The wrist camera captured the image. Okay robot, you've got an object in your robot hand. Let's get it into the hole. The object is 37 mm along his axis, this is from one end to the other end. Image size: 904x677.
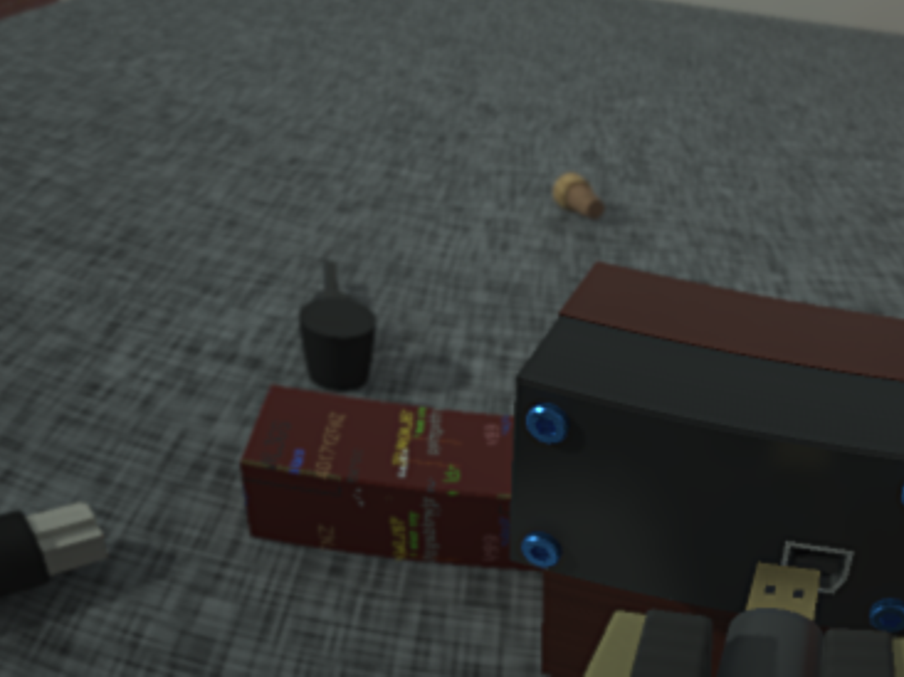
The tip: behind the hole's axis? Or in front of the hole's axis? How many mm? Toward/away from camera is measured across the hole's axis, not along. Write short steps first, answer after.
Tip at (787, 585), hole at (814, 568)
Gap along the axis ≈ 12.5 mm
Pushed straight in, it lands at (793, 530)
Its miss has a component of 36.0 px toward the viewer
Scale that way ≈ 5.09 px/mm
Offset = 36.0 / 5.09 = 7.1 mm
Final answer: 7.1 mm in front

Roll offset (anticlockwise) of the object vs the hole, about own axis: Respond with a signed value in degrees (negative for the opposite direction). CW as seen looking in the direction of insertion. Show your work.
Across its tip, its midline runs from (756, 581) to (818, 589)
Matched to the hole, that would run from (756, 579) to (817, 591)
So it's rolled about 4° anticlockwise
Final answer: 4
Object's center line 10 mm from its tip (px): (778, 633)
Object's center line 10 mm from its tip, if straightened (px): (781, 635)
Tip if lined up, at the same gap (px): (810, 624)
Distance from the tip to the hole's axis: 7.9 mm
